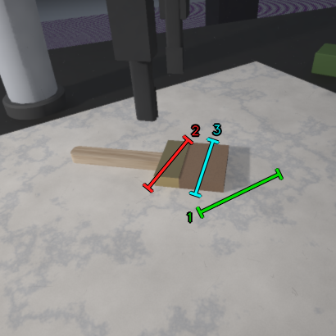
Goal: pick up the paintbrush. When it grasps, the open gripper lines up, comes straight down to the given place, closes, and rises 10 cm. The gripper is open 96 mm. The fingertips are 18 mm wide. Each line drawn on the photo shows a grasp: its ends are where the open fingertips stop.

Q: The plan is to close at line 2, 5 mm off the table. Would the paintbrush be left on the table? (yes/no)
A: no
